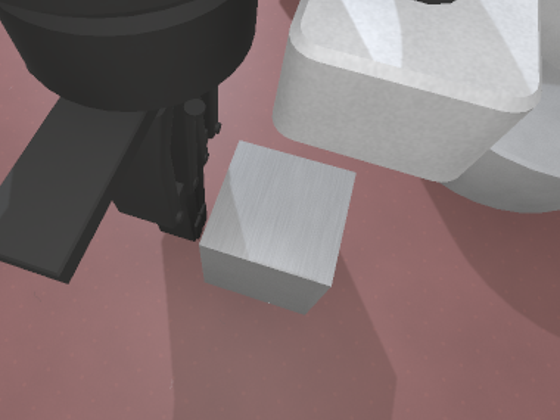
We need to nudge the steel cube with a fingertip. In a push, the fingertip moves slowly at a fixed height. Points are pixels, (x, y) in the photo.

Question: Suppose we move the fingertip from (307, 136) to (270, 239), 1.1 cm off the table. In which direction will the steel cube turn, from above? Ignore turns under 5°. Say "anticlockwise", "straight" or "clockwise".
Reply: straight
